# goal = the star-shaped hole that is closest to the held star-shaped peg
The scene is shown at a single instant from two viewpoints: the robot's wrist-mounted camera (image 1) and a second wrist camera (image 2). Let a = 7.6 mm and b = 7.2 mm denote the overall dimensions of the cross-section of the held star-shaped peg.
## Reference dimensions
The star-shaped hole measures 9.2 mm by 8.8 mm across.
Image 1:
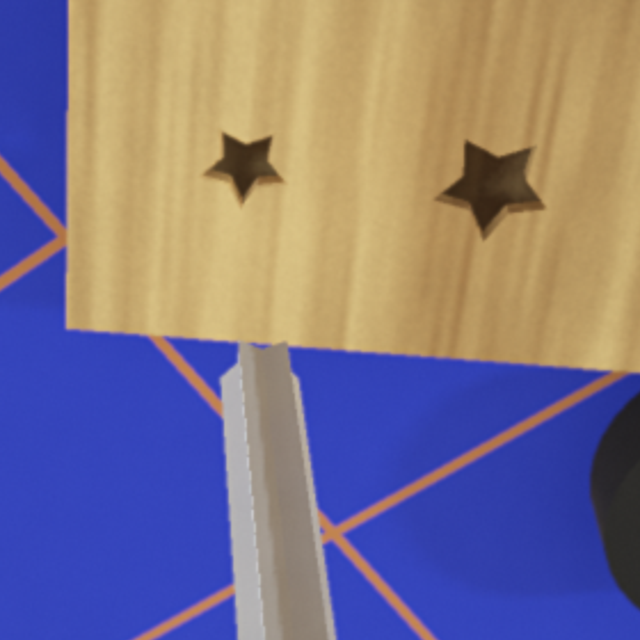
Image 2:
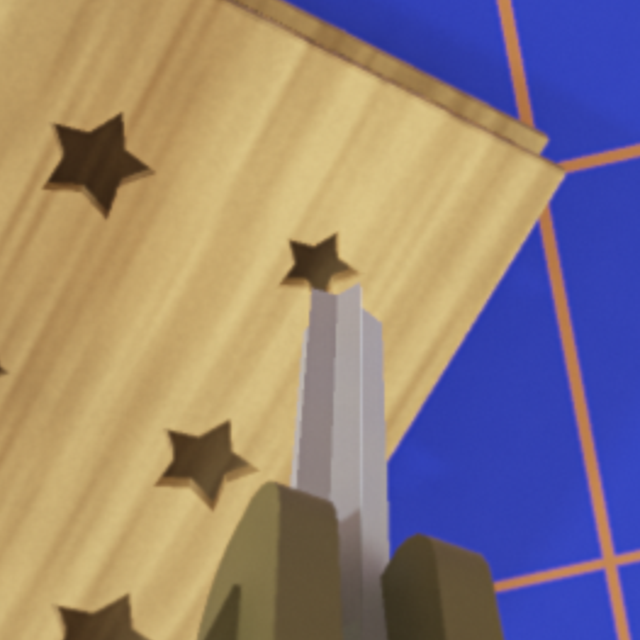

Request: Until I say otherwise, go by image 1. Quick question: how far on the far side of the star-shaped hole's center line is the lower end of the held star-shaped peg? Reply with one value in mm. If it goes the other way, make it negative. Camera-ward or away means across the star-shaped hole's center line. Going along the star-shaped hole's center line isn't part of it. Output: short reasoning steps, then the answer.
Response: Image 1: leading end at (260, 368), star-shaped hole at (244, 167)
Image 2: leading end at (340, 316), star-shaped hole at (317, 268)
Let g be the gap along the axis, d the offset away from image 1's camera, and s the offset to the right in image 1
s ≈ 2.9 mm
In image 1 it looks 19.0 mm out along the axis: 0.42 g + 0.91 d - 0.02 s = 19.0
In image 2 it looks 4.8 mm out along the axis: 0.41 g - 0.76 d - 0.5 s = 4.8
Solving: g = 29.1 mm, d = 7.5 mm
Answer: +7.5

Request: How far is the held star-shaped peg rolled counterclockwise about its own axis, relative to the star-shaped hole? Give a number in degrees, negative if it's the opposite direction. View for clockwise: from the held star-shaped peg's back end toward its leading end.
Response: +1

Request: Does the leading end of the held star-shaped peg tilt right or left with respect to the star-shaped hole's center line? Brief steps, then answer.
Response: Leading end at (260, 368)
30 mm back along its center line: (282, 572)
If it were straight, that would be at (251, 570)
The difference has a component of 31.5 px right
At about 12.53 px/mm, that's 31.5 / 12.53 = 2.5 mm
Its back end leans asin(2.5 / 30) = 5° that way, so its leading end points left
Answer: Left

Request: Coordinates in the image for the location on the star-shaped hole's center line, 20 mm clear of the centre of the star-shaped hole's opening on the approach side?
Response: (237, 253)

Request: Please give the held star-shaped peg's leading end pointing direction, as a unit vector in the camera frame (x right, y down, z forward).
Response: [-0.08, -0.55, 0.83]

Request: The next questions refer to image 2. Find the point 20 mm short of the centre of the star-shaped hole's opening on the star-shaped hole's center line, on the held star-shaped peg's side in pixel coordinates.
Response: (326, 348)

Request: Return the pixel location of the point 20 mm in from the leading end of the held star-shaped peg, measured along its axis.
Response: (337, 412)

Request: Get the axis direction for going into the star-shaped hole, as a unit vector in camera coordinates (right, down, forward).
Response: [-0.06, -0.36, 0.93]

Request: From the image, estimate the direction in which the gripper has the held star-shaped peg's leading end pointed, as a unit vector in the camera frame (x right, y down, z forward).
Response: [0.02, -0.32, 0.95]

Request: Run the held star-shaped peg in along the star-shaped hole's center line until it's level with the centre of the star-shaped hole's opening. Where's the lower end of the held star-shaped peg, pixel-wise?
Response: (324, 202)

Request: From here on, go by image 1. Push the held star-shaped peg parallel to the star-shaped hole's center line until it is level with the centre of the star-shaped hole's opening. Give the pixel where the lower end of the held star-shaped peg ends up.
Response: (266, 229)
